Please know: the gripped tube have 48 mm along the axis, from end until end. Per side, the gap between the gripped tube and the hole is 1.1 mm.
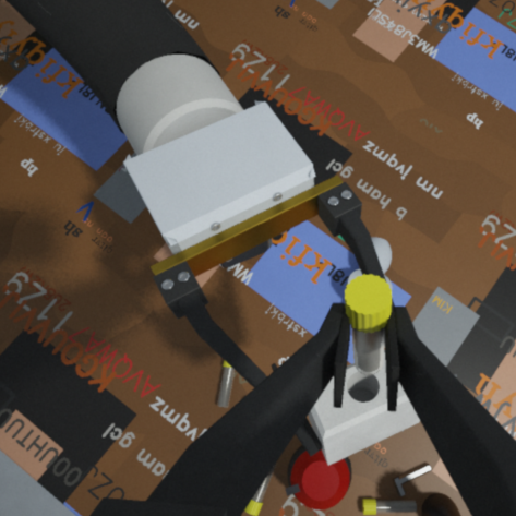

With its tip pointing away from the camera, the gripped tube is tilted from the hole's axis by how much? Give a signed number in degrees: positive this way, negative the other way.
-1
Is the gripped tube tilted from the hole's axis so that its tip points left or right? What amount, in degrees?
right, 2°
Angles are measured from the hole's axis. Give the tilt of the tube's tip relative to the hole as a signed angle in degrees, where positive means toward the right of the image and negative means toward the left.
+2°
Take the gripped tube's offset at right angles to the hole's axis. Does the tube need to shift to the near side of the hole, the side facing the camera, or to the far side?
near
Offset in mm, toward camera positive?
-3 mm
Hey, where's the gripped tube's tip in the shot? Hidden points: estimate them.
(368, 362)
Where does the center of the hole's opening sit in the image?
(363, 386)
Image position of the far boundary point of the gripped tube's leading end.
(369, 350)
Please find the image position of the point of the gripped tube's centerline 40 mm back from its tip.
(368, 307)
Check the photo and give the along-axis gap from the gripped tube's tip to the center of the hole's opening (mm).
18 mm
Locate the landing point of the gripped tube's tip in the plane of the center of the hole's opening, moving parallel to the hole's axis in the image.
(367, 379)
